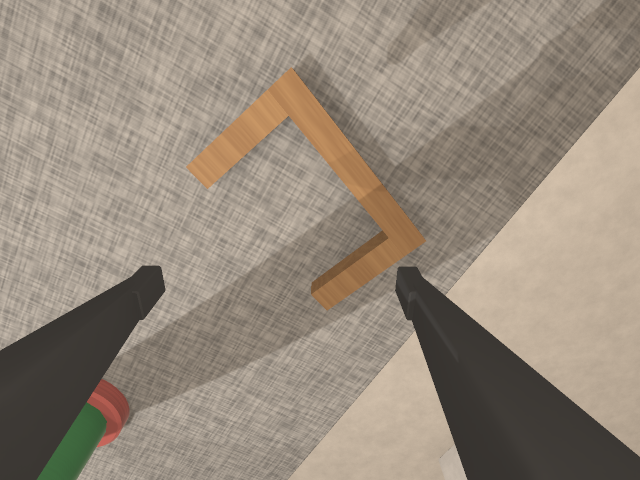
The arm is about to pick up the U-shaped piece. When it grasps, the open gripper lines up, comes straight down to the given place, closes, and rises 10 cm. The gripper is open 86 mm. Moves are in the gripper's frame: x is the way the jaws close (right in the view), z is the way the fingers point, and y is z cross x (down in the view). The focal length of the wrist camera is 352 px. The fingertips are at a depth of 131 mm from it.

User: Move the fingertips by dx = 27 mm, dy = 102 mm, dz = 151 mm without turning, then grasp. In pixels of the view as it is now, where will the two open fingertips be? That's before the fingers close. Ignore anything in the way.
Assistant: (282, 296) and (380, 296)

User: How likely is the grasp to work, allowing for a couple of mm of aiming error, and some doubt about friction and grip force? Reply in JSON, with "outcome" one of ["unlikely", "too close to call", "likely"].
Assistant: {"outcome": "too close to call"}
